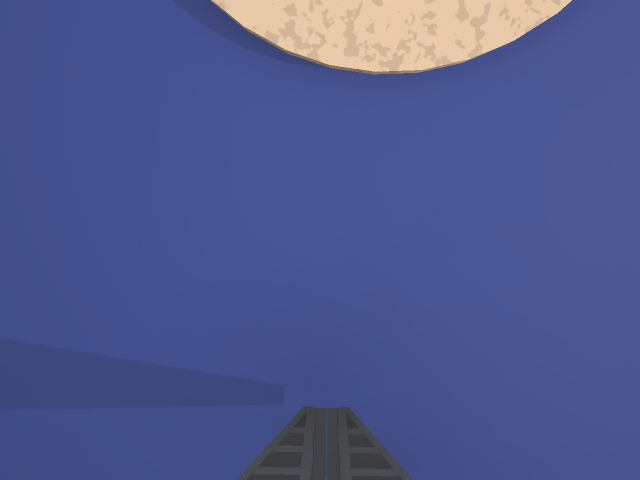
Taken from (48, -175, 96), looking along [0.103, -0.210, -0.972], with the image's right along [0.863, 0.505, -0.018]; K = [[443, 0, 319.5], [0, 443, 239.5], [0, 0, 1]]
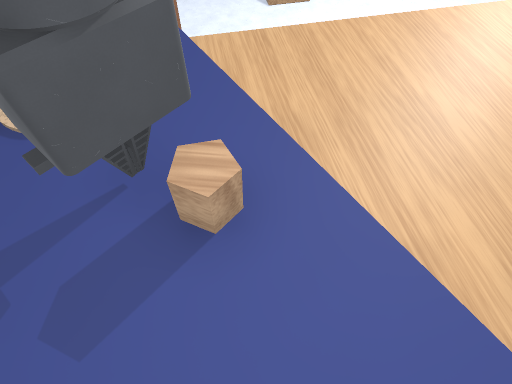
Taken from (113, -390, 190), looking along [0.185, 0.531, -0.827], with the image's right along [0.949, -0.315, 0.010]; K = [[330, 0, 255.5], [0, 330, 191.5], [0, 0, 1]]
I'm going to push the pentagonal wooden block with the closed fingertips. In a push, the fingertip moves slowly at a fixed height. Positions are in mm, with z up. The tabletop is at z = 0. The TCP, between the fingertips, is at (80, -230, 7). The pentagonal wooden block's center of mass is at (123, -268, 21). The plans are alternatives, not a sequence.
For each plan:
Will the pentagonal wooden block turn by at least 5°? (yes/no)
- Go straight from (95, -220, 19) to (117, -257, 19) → no
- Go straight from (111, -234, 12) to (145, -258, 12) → yes
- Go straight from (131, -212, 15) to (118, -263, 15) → yes
